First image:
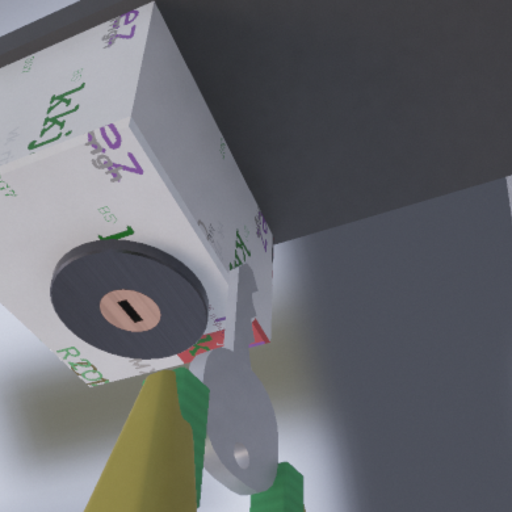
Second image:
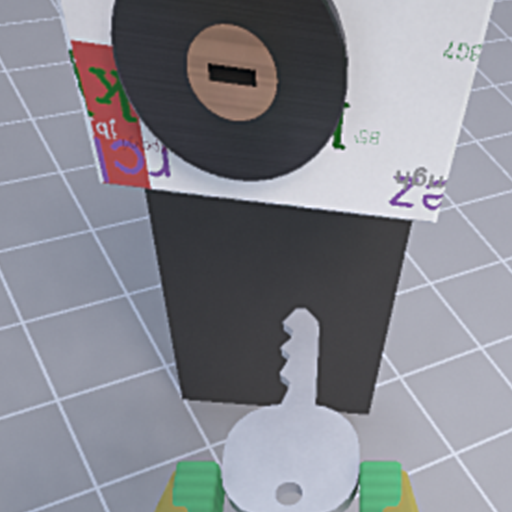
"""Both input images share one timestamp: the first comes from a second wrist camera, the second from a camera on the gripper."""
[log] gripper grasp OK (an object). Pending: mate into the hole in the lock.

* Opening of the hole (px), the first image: [130, 311]
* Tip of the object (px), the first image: [245, 268]
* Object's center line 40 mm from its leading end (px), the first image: [232, 474]
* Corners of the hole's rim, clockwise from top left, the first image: [116, 301], [126, 299], [143, 320], [134, 322]
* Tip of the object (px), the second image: [301, 313]
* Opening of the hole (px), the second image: [232, 75]
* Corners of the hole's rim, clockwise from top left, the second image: [207, 62], [256, 69], [256, 87], [208, 80]
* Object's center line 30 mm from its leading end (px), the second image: [292, 457]
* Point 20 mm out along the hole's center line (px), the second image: [217, 166]
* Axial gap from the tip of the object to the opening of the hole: 10.5 mm
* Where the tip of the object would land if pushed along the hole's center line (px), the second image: [304, 271]
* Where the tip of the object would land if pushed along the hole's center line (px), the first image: [247, 225]

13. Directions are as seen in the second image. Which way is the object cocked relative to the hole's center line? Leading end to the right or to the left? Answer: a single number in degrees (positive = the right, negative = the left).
0

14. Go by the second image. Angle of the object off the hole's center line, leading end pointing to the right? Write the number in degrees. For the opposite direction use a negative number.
0

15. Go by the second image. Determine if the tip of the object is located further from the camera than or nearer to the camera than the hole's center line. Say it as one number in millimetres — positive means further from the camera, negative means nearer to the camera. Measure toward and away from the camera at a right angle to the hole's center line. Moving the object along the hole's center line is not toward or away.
30.4

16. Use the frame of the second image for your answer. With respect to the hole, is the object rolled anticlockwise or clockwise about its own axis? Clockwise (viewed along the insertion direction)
Anticlockwise

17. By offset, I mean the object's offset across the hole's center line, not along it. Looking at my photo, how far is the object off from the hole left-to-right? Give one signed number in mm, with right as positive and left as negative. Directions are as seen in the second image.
+13.9 mm

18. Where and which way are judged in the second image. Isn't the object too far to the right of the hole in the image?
Yes

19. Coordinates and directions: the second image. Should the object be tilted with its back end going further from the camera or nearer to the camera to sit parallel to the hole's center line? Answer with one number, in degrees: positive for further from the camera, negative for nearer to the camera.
0

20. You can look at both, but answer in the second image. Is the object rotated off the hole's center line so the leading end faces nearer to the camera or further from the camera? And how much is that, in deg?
0°

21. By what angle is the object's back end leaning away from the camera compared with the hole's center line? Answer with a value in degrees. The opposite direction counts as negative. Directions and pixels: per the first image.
0

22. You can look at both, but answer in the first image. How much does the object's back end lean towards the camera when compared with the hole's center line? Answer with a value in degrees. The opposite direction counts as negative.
0
